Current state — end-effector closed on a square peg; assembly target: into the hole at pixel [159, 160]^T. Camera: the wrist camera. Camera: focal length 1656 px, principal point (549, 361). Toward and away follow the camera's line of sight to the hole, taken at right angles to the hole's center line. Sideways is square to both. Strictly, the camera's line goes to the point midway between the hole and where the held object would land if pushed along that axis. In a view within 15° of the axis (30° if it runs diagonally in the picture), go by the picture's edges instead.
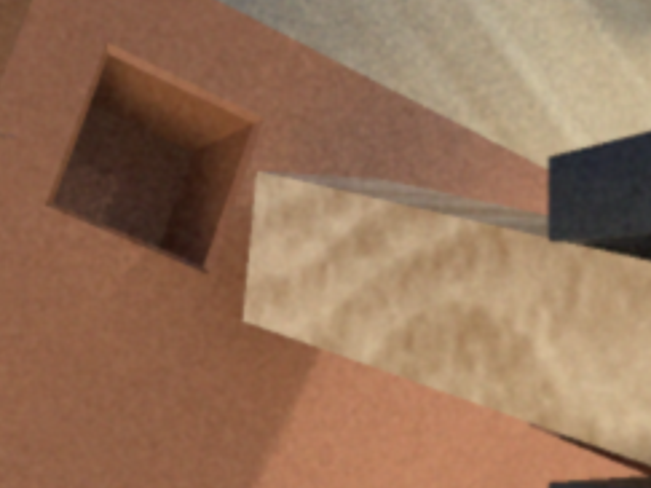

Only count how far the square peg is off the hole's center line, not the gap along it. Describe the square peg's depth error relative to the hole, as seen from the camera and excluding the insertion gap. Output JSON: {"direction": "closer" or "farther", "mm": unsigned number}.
{"direction": "farther", "mm": 6.3}

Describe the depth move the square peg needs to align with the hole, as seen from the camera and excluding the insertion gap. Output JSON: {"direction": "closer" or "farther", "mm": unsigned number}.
{"direction": "closer", "mm": 6.3}

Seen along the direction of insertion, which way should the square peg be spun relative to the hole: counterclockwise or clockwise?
It should be spun clockwise.

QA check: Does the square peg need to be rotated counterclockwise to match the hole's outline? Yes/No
No

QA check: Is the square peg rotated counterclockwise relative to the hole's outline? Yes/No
Yes

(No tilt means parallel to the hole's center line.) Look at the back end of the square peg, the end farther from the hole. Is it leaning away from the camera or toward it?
Away

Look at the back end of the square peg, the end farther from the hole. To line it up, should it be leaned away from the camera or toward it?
Toward it

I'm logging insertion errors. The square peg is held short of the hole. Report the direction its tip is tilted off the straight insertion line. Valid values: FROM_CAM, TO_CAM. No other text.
TO_CAM

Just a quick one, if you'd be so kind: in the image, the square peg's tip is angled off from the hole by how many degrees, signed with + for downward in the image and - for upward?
-18°

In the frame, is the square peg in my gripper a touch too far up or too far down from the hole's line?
down

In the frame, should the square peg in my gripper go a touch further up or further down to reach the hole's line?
up

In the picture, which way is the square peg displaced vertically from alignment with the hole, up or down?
Down
